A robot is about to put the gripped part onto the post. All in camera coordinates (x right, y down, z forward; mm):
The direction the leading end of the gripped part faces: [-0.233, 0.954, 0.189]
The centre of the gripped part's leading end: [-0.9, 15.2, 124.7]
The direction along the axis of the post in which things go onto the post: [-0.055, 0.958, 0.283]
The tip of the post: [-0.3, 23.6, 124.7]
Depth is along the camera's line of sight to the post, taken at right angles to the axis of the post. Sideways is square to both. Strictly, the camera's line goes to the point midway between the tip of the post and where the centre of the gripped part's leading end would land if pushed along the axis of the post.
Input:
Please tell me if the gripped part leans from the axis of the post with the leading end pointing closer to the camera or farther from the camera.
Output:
Closer
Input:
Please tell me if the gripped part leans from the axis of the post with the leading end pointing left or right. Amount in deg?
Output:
Left, 10°
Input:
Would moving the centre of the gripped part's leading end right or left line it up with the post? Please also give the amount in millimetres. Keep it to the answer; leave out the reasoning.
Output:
Right, 1.1 mm
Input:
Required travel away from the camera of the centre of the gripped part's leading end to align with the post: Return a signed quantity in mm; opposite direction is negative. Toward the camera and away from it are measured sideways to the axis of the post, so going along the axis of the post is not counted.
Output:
-2.3
